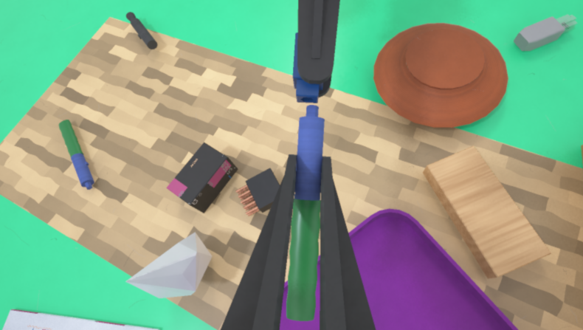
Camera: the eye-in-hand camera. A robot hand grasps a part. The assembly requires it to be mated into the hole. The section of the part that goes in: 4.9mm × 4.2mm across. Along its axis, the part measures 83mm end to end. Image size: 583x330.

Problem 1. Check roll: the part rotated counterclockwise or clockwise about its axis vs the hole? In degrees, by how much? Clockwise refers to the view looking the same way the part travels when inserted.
Hard to tell from this view: somewhere between 15° clockwise and 24° counterclockwise. A closer look or another angle would help.
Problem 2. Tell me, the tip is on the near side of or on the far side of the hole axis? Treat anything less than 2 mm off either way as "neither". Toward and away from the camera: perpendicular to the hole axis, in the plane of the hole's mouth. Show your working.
Tip at [312, 106], hole at [307, 99]
Gap along the axis ≈ 0.3 mm
Pushed straight in, it lands at [312, 105]
Its miss has a component of 5.5 px to the far side
Scale that way ≈ 0.88 px/mm
Offset = 5.5 / 0.88 = 6.2 mm
Final answer: far side
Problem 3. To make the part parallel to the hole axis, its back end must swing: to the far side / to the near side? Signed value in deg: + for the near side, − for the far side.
4
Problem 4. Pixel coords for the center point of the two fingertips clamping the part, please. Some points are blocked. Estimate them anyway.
[309, 163]
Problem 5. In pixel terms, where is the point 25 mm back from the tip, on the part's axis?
[309, 168]
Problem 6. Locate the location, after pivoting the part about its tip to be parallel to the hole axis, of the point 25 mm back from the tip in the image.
[309, 168]
